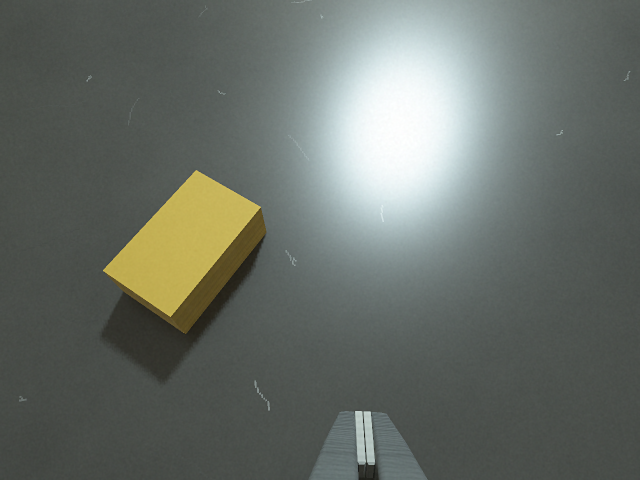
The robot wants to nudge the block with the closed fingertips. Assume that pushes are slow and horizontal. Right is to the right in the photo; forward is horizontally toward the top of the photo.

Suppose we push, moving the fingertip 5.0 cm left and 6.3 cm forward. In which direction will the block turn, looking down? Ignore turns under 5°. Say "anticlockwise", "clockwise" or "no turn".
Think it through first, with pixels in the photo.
The push goes from [362, 417] to [215, 234].
In the photo, it goes mostly up.
The center of mass is at [191, 249]. Projected to the push's height, it's at [188, 245].
The push's line passes right of the center of mass.
Pushing up, right of the center of mass, turns it counterclockwise.
Answer: anticlockwise

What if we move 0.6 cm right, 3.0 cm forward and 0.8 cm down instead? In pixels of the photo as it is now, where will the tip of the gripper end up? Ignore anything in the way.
[374, 328]

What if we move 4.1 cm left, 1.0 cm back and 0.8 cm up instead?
[215, 452]

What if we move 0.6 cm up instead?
[363, 413]

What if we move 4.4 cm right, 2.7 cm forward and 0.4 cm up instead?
[498, 324]
